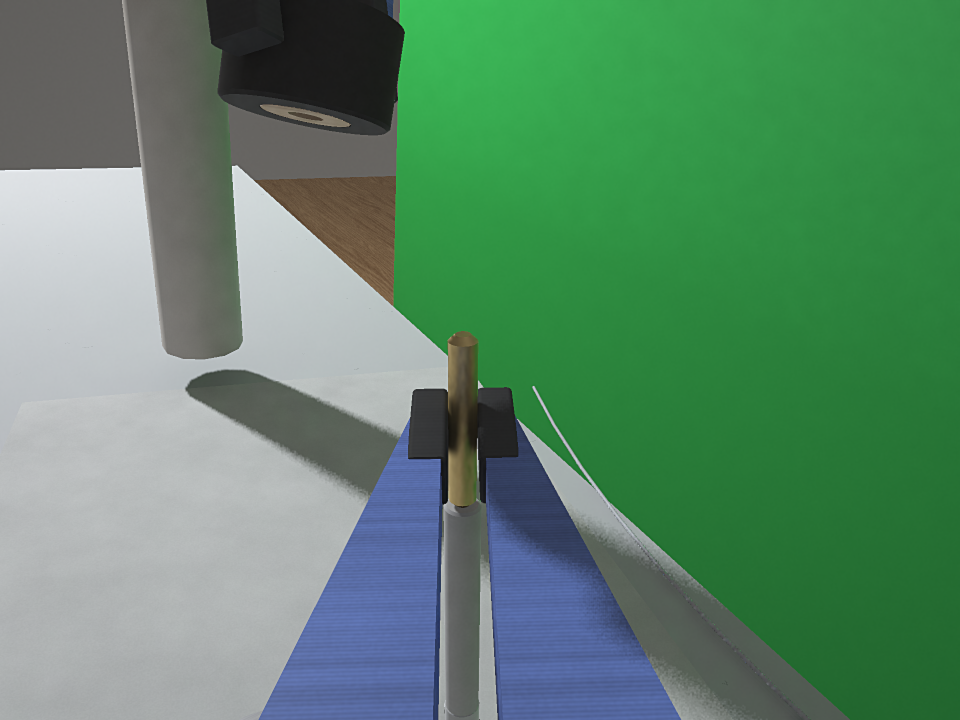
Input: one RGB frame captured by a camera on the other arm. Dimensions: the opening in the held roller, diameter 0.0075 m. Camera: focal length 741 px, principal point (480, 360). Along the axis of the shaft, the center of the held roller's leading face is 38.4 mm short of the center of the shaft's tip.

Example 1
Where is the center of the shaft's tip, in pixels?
(463, 334)
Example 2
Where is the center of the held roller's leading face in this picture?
(305, 116)
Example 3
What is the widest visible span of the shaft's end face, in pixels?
16
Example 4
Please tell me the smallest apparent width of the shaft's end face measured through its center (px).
6
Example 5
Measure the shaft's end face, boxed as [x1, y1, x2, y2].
[454, 331, 471, 337]
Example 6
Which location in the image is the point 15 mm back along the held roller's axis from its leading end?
(315, 43)
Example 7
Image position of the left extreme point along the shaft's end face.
(454, 334)
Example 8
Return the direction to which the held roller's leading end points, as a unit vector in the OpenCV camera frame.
[-0.17, 0.98, 0.14]
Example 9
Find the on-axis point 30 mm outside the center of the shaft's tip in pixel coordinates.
(463, 182)
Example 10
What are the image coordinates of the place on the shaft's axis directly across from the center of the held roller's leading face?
(463, 134)
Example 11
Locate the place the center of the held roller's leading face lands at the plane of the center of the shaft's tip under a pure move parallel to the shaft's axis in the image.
(319, 288)
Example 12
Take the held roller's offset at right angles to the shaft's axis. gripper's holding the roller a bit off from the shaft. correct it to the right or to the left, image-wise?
to the right
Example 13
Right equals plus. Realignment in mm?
30.2 mm
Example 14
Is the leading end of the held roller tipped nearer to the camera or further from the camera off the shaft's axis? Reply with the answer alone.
Nearer
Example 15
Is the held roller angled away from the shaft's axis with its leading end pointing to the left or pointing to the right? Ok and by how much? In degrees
11 degrees left
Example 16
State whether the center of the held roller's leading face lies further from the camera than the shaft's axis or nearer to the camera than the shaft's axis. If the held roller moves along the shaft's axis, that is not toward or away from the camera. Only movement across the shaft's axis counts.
Further
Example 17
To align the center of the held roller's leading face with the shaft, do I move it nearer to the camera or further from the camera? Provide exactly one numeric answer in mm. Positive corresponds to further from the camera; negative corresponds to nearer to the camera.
-31.9
